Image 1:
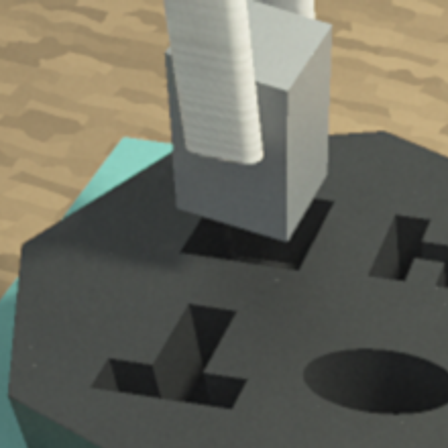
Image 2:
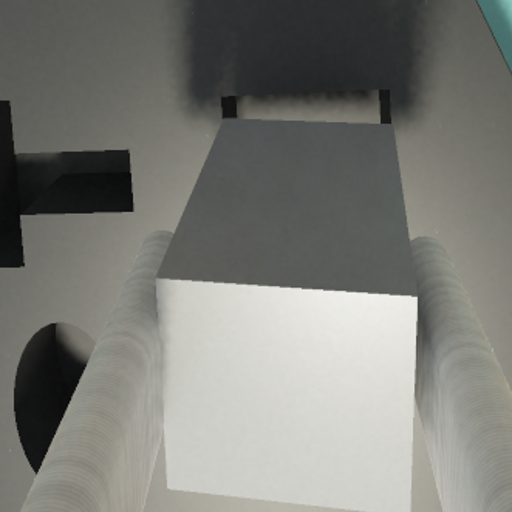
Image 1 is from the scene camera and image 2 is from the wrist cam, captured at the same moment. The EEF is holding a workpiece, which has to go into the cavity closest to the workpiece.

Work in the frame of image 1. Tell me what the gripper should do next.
Swing the workpiece's rear end 5.9° to the left and 6.6° away from the viewer, pivoting on its leading end. Turn it 3.3° anticlockwise, as seen from its rear end. Then slide it straight in.
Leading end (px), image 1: [254, 190]
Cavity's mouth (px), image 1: [259, 226]
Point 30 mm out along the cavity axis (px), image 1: [247, 148]
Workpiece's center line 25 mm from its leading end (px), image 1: [252, 128]
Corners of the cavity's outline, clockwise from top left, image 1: [222, 184], [335, 200], [299, 271], [179, 253]
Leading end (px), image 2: [307, 198]
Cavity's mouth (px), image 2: [309, 175]
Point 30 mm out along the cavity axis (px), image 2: [308, 226]
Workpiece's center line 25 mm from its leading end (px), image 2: [299, 265]
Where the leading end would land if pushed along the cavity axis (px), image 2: [307, 176]
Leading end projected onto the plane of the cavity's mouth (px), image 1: [259, 226]
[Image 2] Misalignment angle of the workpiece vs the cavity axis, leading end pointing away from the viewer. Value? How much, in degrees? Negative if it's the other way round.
-8.3
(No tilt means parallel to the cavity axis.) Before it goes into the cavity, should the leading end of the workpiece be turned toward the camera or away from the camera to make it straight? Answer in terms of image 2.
away
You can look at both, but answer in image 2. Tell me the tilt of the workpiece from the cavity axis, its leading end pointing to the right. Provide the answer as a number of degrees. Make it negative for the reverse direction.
3.0
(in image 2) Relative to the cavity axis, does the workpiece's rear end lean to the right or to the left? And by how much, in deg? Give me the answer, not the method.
Left, 3.0°
